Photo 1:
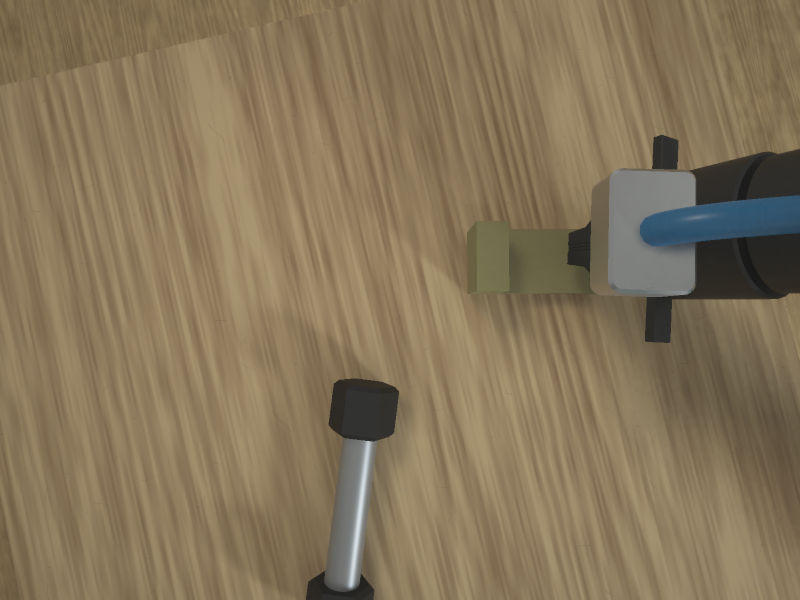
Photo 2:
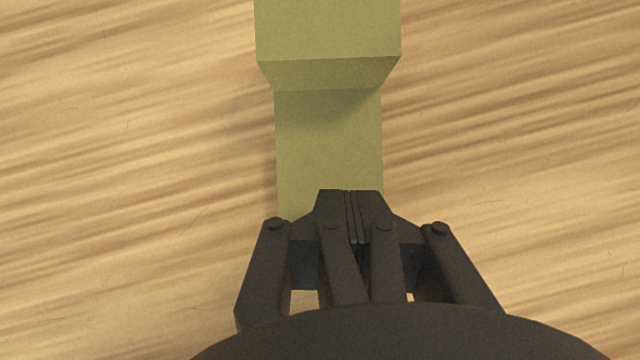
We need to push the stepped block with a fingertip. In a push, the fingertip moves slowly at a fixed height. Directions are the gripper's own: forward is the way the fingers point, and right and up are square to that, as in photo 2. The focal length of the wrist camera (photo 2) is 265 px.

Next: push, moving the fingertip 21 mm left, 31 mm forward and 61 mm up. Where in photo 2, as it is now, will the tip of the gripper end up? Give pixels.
[294, 22]

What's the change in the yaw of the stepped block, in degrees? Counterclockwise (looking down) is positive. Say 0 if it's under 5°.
0
